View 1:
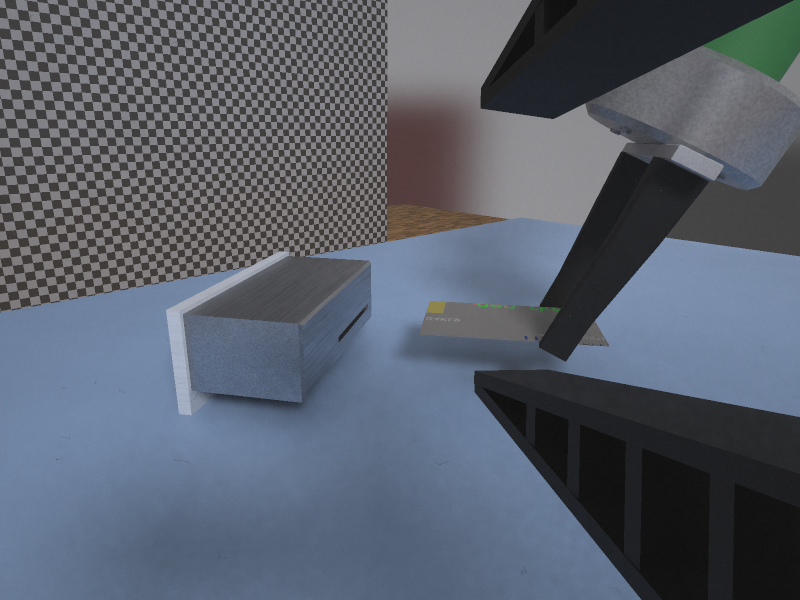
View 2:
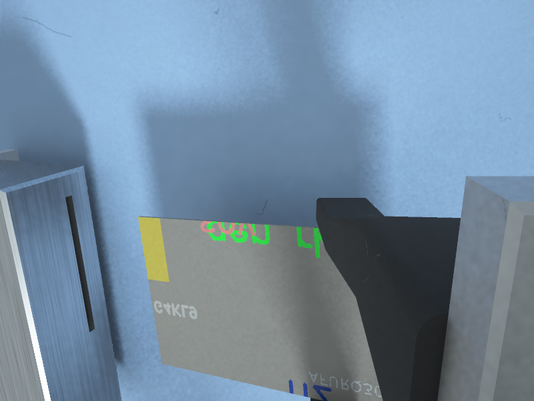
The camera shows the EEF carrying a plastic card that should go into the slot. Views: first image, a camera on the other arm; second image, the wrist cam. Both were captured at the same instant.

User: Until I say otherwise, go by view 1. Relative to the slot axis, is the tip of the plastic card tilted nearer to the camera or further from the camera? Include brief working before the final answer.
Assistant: If it were straight, the plastic card would be seen about 82° from end-on
It's seen about 85° from end-on
Its tail end leans 85 - 82 = 3° further from the camera, so its tip points nearer to the camera
Final answer: Nearer
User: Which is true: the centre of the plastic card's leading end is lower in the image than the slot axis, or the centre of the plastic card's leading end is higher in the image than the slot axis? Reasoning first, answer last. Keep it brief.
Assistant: Tip at (425, 316), slot at (354, 321)
Gap along the axis ≈ 38.2 mm
Pushed straight in, it lands at (353, 310)
Its miss has a component of 10.3 px toward the top of the picture
Scale that way ≈ 1.88 px/mm
Offset = 10.3 / 1.88 = 5.5 mm
Final answer: Higher
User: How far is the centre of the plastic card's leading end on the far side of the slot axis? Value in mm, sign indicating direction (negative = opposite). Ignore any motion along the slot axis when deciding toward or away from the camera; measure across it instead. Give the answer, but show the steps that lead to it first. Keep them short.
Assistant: View 1: tip at (425, 316), slot at (354, 321)
View 2: tip at (150, 292), slot at (80, 266)
Let g be the gap along the axis, d the offset away from view 1's camera, and s the offset downward in view 1
s ≈ -5.5 mm
In view 1 it looks 36.0 mm out along the axis: 0.96 g + 0.27 d = 36.0
In view 2 it looks 4.1 mm across the axis (down is positive): -0.98 d - 0.21 s = 4.1
Solving: g = 38.3 mm, d = -3.0 mm
Final answer: -3.0
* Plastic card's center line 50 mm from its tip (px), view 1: (523, 321)
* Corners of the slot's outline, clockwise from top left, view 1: (367, 303), (367, 307), (338, 342), (338, 337)
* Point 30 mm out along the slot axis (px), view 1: (409, 325)
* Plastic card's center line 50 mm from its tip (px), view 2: (287, 313)
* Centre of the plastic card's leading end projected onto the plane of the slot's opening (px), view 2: (68, 275)
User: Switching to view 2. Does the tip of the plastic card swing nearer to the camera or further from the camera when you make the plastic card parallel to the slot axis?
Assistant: Nearer
